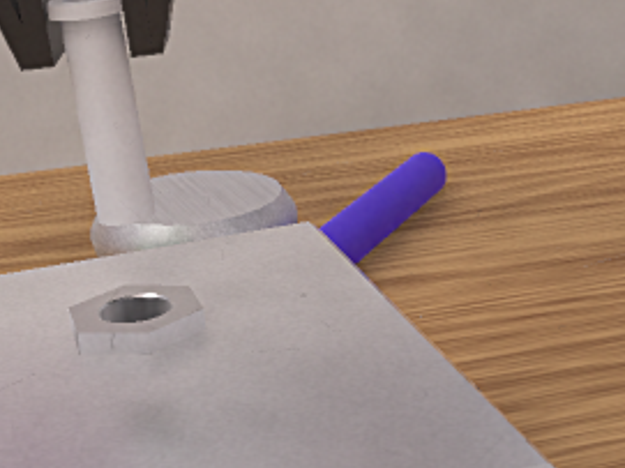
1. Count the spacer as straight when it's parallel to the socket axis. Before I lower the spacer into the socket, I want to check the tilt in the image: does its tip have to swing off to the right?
No
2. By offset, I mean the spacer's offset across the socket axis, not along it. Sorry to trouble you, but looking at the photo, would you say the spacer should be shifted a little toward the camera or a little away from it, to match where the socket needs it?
toward
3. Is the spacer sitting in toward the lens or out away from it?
out
